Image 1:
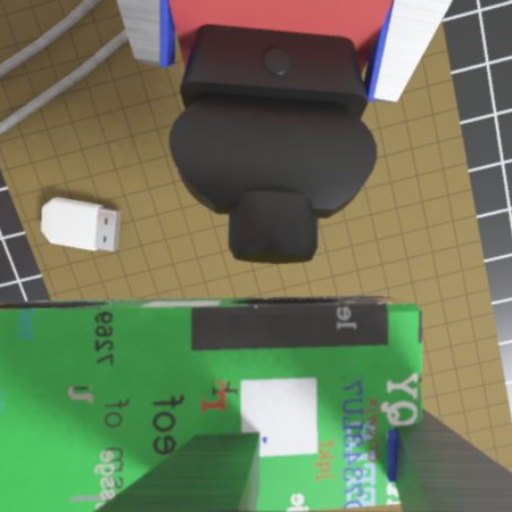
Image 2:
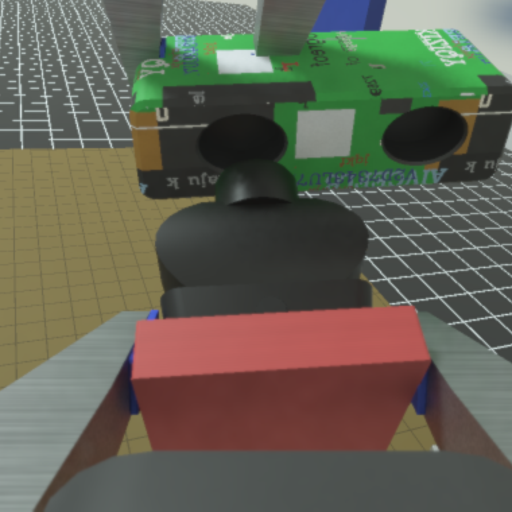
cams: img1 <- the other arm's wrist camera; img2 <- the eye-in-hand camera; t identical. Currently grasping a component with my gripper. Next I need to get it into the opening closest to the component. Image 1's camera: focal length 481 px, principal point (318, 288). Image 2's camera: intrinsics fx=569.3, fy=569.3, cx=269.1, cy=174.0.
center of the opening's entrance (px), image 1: (285, 301)
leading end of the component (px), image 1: (273, 258)
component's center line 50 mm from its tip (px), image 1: (275, 95)
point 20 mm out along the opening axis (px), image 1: (284, 229)
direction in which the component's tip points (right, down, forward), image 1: [0.00, 0.99, -0.12]
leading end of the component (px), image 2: (255, 178)
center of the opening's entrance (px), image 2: (242, 145)
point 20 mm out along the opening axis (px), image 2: (247, 181)
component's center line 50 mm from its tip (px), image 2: (268, 316)
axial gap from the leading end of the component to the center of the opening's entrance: 0.012 m
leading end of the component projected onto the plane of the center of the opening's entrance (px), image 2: (251, 157)
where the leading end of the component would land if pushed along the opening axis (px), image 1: (273, 300)
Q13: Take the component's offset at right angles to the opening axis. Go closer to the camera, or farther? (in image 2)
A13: Closer.
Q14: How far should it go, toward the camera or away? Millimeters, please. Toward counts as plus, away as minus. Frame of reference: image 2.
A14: +5 mm
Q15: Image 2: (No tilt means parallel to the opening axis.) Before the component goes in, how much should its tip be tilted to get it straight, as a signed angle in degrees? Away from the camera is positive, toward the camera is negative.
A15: +9°
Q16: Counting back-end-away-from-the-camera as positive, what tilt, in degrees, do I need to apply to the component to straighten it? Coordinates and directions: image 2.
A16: -9 degrees
